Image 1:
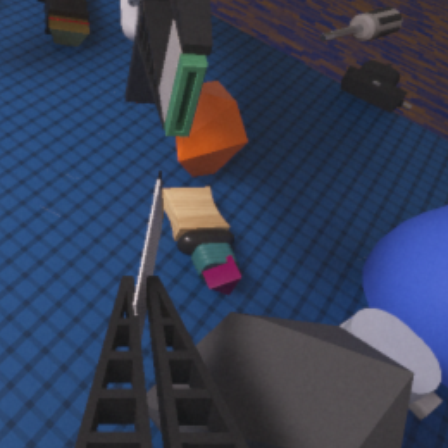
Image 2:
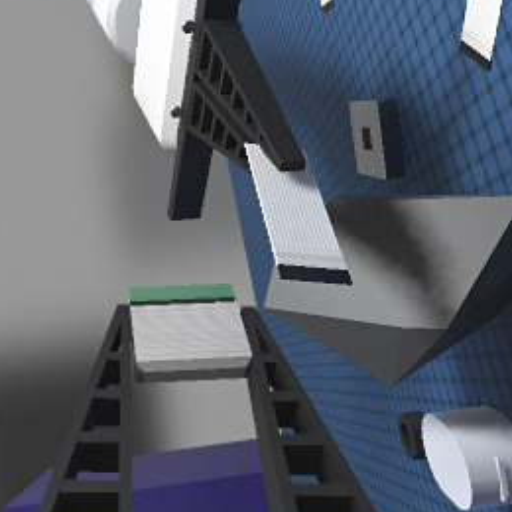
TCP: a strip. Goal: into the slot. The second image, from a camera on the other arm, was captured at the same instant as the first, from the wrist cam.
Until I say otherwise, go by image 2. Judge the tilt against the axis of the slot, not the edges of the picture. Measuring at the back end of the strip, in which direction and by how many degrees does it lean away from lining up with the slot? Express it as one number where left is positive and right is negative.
-4.3°

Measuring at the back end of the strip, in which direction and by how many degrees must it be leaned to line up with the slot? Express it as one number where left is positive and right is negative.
+4.3°

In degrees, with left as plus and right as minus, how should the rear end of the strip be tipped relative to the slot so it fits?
+4.3°

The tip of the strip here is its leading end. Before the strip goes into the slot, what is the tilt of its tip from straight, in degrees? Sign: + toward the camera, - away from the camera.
-11.9°

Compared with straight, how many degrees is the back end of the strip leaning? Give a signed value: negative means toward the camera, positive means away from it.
-11.9°

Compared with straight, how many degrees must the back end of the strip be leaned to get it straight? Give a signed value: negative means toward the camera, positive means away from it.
+11.9°

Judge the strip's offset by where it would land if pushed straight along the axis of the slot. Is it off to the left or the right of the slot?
right

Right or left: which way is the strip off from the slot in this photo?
It's off to the right.

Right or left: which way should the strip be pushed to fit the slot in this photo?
It should be pushed to the left.
